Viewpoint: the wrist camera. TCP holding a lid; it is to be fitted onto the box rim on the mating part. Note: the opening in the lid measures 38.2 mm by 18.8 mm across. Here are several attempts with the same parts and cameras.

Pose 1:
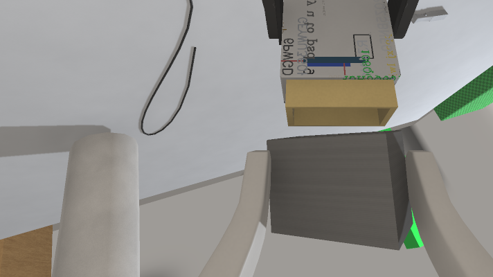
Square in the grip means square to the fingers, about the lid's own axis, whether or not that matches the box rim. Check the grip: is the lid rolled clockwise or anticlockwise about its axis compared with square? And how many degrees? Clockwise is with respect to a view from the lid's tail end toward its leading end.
anticlockwise, 29.7°
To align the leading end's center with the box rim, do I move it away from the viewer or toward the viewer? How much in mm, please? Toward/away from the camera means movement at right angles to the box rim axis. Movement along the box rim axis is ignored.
away, 0.3 mm
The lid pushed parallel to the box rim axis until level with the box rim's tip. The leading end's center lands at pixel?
[332, 117]
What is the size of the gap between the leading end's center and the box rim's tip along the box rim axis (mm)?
6.6 mm

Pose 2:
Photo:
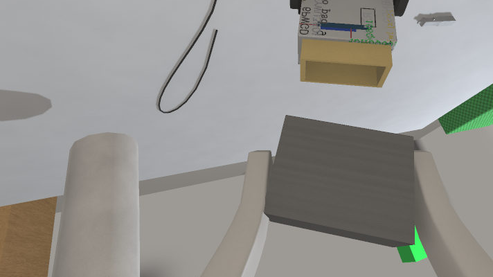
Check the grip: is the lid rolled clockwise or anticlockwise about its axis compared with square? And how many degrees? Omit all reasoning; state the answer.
anticlockwise, 0.4°
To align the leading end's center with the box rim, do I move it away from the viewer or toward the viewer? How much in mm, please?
away, 6.7 mm
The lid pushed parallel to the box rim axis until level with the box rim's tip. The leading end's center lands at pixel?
[345, 65]
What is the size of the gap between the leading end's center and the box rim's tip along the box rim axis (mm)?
31.4 mm

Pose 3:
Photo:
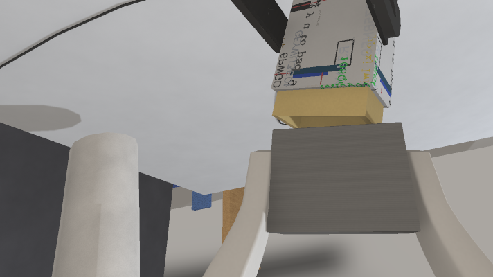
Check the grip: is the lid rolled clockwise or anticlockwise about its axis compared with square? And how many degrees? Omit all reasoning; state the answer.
anticlockwise, 9.4°
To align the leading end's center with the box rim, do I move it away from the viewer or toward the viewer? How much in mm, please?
away, 3.2 mm
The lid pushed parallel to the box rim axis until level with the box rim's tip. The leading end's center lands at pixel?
[338, 123]
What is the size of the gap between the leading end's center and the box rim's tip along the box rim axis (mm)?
4.9 mm

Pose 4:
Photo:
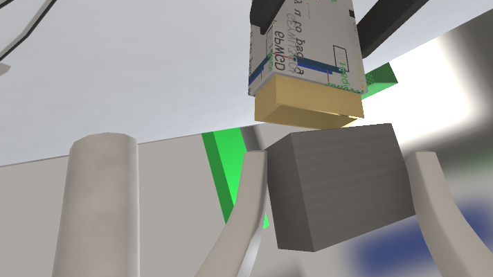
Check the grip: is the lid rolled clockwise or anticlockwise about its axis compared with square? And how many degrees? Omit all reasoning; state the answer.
clockwise, 29.3°
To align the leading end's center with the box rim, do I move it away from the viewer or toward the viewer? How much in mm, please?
away, 2.5 mm
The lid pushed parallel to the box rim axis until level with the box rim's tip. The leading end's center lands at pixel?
[326, 116]
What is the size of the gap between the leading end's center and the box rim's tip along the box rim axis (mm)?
7.6 mm

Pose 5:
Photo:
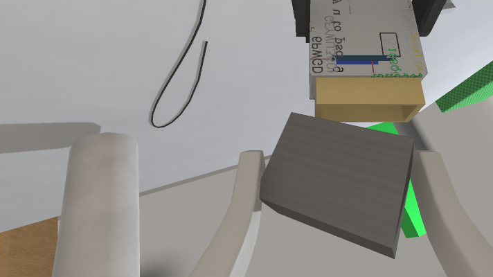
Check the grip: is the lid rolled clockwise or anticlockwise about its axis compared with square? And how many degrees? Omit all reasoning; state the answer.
anticlockwise, 16.6°
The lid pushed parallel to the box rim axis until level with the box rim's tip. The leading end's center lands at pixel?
[349, 113]
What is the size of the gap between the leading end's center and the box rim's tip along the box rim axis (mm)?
9.4 mm

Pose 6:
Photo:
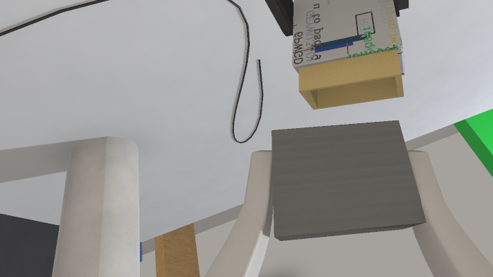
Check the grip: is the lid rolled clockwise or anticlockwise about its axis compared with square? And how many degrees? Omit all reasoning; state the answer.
anticlockwise, 0.1°
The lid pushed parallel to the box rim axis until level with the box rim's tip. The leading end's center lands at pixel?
[330, 94]
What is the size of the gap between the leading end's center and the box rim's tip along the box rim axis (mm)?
17.3 mm

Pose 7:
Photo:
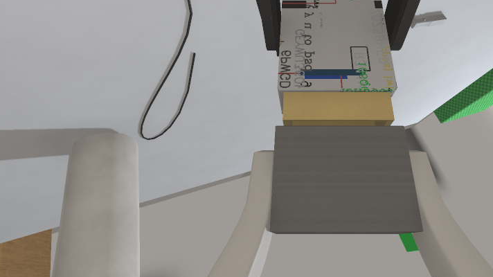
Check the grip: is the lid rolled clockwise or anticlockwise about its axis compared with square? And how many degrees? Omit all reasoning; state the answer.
0.0°
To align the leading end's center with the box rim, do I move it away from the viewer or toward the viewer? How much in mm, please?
0.0 mm
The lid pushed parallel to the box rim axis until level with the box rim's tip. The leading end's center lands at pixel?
[336, 129]
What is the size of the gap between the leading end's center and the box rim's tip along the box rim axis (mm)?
2.9 mm
